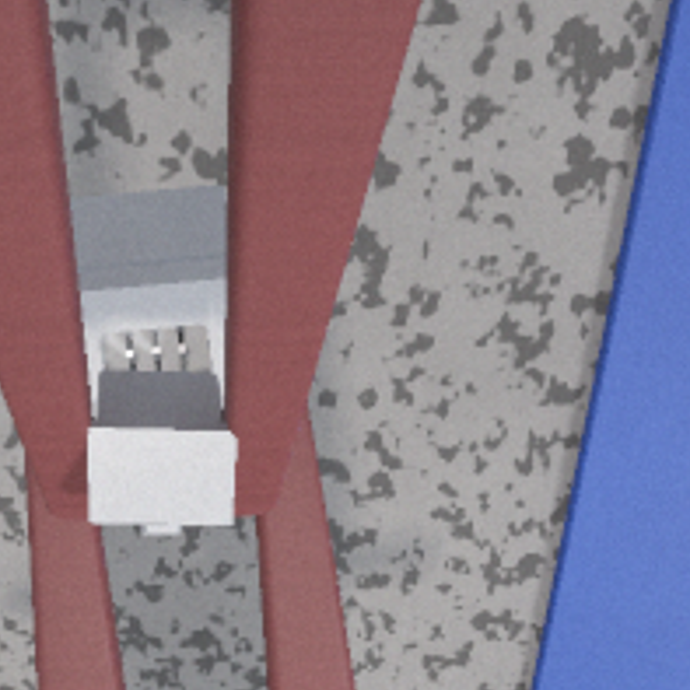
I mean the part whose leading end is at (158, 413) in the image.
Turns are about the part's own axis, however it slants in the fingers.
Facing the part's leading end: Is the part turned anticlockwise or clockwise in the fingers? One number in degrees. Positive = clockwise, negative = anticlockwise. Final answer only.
-3

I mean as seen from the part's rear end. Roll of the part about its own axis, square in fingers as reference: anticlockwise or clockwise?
clockwise
